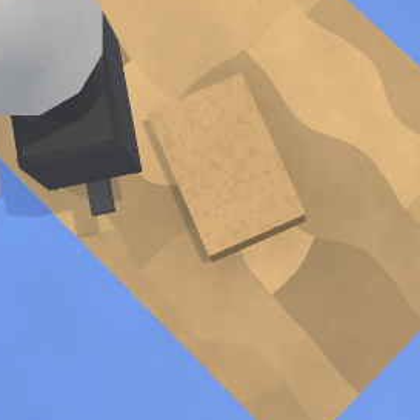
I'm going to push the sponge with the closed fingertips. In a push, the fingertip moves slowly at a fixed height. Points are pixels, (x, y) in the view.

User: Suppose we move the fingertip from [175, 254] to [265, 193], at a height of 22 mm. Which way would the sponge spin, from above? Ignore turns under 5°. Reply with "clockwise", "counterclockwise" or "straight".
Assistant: counterclockwise
